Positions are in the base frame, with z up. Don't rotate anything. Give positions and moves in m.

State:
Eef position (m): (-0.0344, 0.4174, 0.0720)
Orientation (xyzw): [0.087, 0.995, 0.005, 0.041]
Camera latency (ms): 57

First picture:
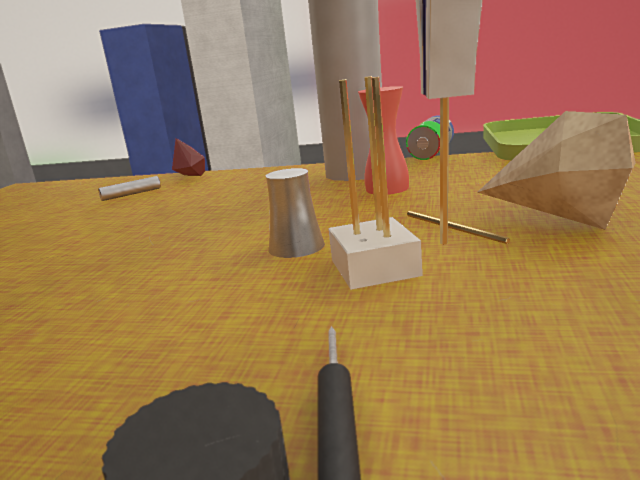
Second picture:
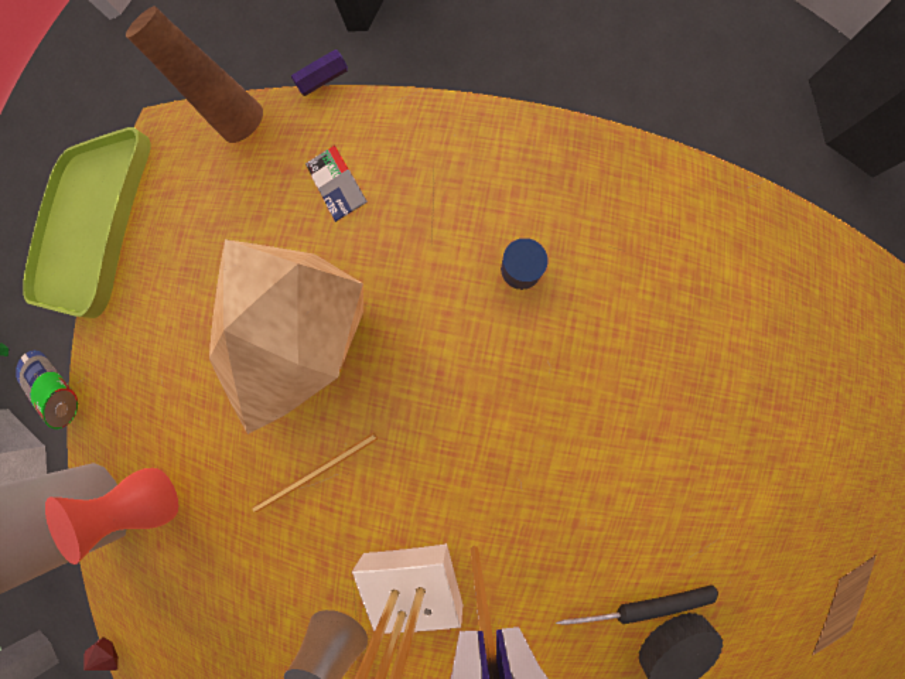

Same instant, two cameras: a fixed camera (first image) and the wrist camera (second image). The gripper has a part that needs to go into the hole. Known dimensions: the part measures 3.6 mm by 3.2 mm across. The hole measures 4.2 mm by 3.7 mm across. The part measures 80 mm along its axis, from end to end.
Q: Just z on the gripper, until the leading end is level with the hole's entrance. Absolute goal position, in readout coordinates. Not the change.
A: (-0.0344, 0.4174, 0.0703)
